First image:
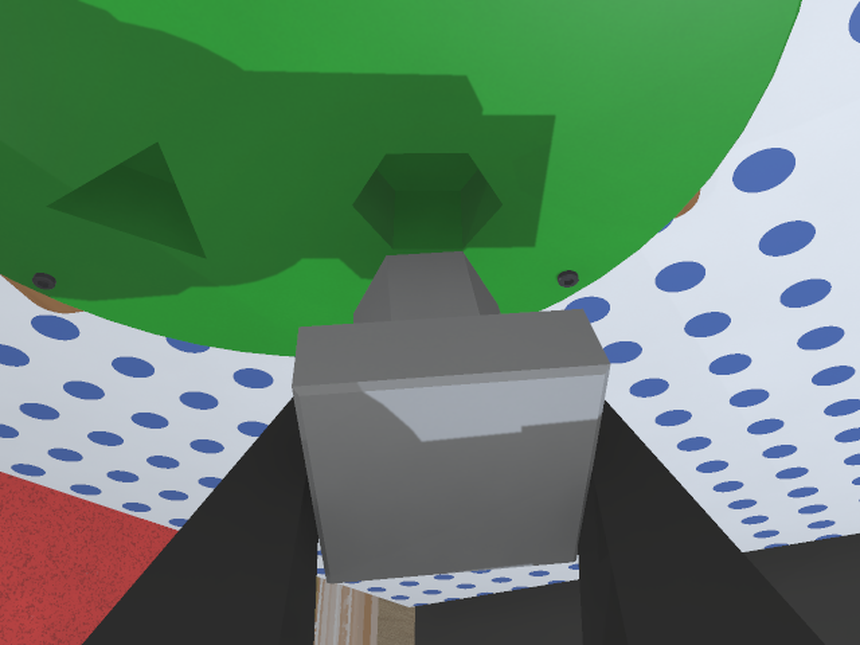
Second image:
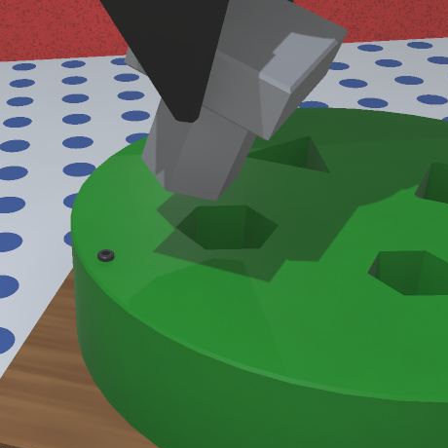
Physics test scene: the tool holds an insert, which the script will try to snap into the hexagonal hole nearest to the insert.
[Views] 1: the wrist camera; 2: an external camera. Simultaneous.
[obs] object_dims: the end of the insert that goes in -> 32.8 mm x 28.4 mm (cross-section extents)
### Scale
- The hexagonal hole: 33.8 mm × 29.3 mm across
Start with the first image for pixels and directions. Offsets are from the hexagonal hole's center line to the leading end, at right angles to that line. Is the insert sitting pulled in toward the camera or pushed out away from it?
Pushed out away from the camera, 14.3 mm.
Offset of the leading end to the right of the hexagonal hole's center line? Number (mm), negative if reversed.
-0.4
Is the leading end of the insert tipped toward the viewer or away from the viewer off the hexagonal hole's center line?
away
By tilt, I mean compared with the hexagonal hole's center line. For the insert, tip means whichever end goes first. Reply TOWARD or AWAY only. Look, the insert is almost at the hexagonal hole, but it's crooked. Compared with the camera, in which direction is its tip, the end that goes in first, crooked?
AWAY
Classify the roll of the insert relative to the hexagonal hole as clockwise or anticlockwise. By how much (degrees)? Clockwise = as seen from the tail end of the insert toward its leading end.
0°
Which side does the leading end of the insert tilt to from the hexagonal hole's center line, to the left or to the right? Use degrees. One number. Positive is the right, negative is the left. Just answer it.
-5
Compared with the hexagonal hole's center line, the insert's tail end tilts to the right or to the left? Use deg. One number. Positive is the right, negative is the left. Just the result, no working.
5
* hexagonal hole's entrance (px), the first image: [427, 205]
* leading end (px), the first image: [426, 309]
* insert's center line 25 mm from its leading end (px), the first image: [436, 378]
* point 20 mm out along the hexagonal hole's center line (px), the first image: [427, 274]
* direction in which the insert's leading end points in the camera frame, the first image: [-0.09, -0.58, 0.81]
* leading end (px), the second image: [189, 167]
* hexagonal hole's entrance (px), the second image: [226, 226]
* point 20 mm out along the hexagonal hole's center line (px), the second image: [230, 171]
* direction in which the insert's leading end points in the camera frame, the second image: [-0.20, 0.67, 0.72]
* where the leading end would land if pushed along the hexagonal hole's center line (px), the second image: [187, 216]
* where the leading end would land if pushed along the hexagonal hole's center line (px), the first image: [426, 248]
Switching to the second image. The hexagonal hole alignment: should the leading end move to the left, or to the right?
right
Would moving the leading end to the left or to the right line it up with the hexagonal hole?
right
